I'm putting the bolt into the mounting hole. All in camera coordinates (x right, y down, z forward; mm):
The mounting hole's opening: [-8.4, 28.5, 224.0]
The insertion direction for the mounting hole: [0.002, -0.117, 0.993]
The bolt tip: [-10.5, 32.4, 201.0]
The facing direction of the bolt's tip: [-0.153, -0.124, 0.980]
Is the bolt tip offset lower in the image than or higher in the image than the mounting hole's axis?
lower
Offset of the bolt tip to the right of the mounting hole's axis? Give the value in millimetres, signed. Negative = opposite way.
-2.1
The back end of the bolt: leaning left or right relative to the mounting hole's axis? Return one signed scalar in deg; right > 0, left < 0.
9
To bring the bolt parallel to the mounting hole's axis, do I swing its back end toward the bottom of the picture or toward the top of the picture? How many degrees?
1° up
